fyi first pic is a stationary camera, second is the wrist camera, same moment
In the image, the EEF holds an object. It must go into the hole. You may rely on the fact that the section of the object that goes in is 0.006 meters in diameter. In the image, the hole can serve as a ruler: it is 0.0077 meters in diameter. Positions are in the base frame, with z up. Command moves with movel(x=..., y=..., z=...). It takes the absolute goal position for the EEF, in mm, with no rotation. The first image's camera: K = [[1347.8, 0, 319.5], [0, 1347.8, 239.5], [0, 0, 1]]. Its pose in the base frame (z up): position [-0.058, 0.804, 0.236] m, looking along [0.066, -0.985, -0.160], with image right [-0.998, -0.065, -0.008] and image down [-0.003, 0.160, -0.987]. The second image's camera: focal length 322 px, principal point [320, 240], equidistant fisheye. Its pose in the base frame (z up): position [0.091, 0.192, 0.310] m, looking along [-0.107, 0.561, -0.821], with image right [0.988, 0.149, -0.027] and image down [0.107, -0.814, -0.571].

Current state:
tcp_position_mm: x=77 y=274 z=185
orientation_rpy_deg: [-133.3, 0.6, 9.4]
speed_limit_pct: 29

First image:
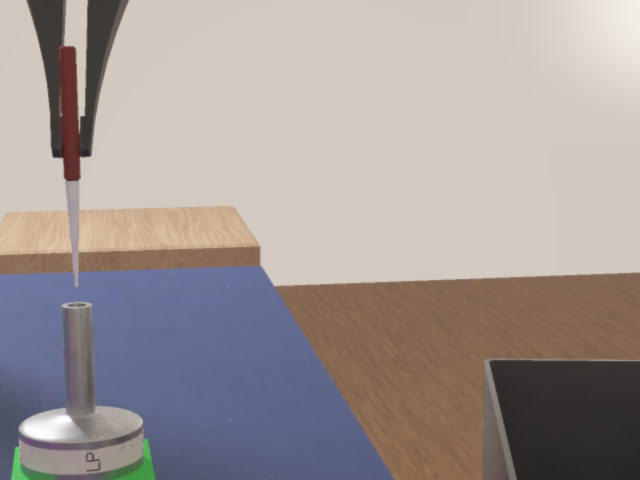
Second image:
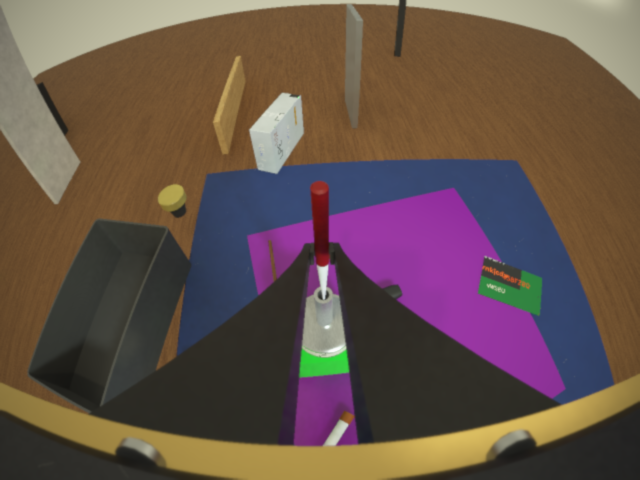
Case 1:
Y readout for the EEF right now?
274
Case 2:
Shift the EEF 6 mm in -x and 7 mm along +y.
movel(x=71, y=281, z=185)
